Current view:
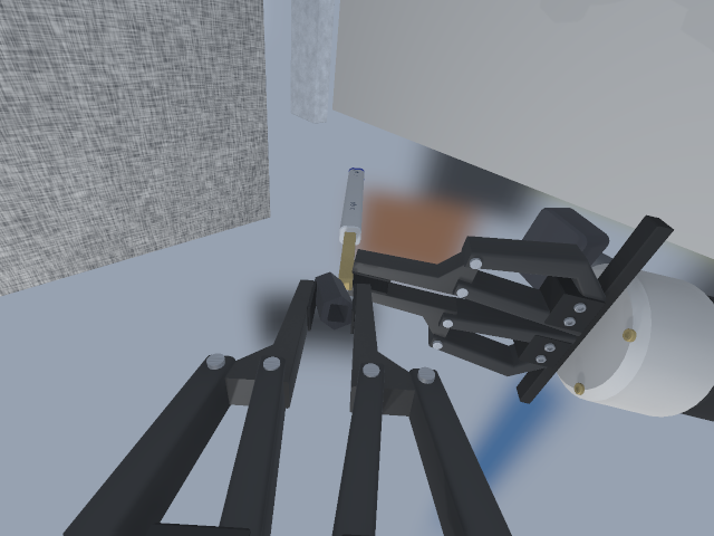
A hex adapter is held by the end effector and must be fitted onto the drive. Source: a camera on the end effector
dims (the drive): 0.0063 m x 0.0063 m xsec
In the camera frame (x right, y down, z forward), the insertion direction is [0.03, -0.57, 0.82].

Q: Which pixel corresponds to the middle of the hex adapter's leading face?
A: x=326, y=286
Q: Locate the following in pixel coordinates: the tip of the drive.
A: x=345, y=286
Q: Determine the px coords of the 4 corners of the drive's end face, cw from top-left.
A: x=339, y=280, x=351, y=281, x=350, y=291, x=338, y=290
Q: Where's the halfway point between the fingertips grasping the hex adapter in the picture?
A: x=335, y=293
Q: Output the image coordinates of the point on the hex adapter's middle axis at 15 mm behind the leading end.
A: x=332, y=300
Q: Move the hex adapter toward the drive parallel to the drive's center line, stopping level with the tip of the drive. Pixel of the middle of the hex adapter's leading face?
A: x=327, y=283
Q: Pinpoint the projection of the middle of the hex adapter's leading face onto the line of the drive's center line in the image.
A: x=344, y=289
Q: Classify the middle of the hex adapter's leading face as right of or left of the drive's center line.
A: left
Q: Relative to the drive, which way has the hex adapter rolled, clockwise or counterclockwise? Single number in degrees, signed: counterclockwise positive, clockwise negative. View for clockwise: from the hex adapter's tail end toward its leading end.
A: -11.1
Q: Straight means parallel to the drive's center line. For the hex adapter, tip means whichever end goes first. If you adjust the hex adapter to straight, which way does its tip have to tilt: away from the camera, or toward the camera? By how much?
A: Toward the camera, 17.8 degrees
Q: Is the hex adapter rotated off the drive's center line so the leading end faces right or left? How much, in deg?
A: 12.7° left
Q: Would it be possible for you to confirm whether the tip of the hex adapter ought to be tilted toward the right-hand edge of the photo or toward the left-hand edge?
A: It ought to be tilted toward the right-hand edge.
